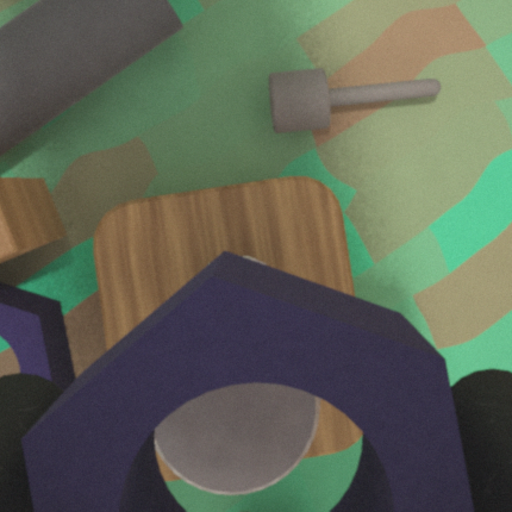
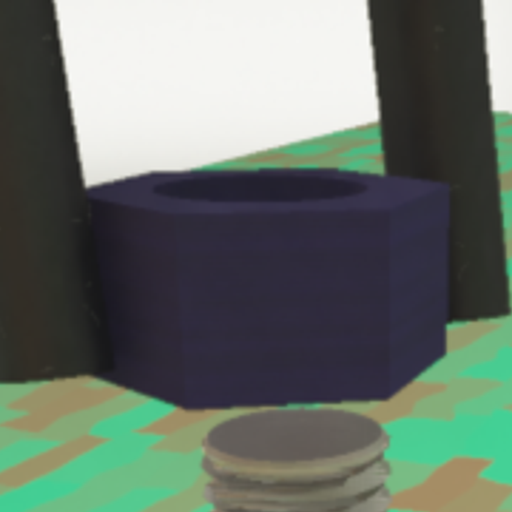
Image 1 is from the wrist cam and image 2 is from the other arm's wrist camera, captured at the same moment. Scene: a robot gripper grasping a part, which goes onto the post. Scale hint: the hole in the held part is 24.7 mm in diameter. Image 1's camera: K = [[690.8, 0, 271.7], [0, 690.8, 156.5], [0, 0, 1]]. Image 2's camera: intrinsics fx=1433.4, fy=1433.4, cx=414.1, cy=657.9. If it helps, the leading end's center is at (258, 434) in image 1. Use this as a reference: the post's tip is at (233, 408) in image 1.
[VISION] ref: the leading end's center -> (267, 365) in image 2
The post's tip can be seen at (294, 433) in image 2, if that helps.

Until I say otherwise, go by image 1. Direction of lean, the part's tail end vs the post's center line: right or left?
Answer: left
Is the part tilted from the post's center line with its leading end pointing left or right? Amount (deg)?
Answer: 2.0° right
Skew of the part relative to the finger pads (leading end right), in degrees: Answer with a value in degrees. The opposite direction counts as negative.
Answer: +0.5
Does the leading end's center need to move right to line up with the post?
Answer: no
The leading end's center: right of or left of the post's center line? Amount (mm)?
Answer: 3.1 mm right
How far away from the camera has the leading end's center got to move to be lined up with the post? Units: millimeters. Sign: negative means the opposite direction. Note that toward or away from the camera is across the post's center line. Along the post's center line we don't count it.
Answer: -0.3
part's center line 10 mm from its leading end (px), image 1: (257, 471)
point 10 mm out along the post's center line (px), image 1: (232, 436)
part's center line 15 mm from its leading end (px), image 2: (262, 236)
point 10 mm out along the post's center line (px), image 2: (290, 353)
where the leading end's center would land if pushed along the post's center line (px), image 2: (271, 437)
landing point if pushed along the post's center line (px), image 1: (256, 409)
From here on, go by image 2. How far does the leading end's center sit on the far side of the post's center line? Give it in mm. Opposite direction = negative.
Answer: -1.2
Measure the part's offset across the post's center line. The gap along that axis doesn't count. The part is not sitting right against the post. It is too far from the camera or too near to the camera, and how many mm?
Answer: Too near to the camera, by 1.2 mm.
